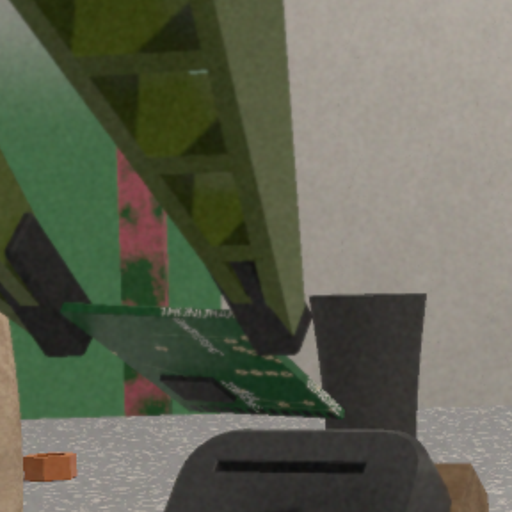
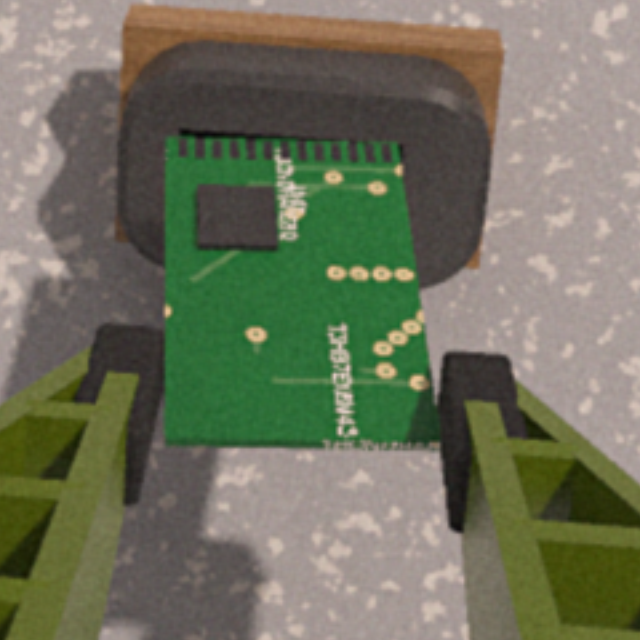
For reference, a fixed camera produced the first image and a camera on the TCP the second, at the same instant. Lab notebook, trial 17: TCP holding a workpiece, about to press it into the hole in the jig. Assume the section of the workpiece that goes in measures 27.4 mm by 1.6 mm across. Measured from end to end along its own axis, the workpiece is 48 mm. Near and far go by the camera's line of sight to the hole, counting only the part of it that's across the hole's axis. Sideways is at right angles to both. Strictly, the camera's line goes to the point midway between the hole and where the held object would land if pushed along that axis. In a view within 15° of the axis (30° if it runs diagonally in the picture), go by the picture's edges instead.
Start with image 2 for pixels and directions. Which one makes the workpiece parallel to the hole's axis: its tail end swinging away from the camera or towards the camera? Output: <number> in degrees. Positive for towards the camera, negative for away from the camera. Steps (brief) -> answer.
If it were straight, the workpiece would be seen about 20° from end-on
It's seen about 38° from end-on
Its tail end leans 38 - 20 = 18° away from the camera, so its tip points towards the camera
=> +18

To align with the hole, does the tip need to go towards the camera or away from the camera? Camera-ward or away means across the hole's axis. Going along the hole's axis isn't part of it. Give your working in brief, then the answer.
Image 2: tip at (281, 144), hole at (289, 146)
Image 1: tip at (266, 411), hole at (288, 466)
Let g be the gap along the axis, d the offset away from image 2's camera, and s the offset to the right in image 2
s ≈ -1.0 mm
In image 2 it looks -0.1 mm out along the axis: 0.34 g + 0.94 d + 0.01 s = -0.1
In image 1 it looks 9.8 mm out along the axis: 0.67 g - 0.54 d - 0.51 s = 9.8
Solving: g = 10.7 mm, d = -4.0 mm
=> away

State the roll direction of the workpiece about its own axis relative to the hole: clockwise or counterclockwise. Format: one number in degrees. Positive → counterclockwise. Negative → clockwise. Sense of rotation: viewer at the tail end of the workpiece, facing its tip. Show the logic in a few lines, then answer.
Across its tip, its midline runs from (165, 141) to (396, 147)
Matched to the hole, that would run from (165, 141) to (396, 147)
So it's rolled about 0°
=> 0

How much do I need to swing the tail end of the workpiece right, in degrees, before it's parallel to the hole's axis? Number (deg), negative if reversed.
-6

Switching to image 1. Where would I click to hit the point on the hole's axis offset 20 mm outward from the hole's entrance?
(243, 398)

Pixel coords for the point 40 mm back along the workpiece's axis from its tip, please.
(170, 330)

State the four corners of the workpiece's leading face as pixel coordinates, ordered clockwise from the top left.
(191, 402), (345, 410), (343, 419), (189, 411)

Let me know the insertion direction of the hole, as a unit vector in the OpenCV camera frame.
[0.21, 0.61, 0.76]

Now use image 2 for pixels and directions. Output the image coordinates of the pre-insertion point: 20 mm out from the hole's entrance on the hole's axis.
(284, 205)

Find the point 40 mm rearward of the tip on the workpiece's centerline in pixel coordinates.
(298, 385)

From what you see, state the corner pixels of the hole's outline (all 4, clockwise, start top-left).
(178, 129), (402, 146), (401, 162), (177, 146)

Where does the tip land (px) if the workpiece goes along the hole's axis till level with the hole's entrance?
(284, 115)

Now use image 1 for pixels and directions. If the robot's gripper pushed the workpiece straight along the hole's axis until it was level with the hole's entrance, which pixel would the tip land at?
(290, 447)

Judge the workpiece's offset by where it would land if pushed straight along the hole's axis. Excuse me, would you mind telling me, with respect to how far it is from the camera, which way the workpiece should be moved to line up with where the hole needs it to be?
Nearer the camera
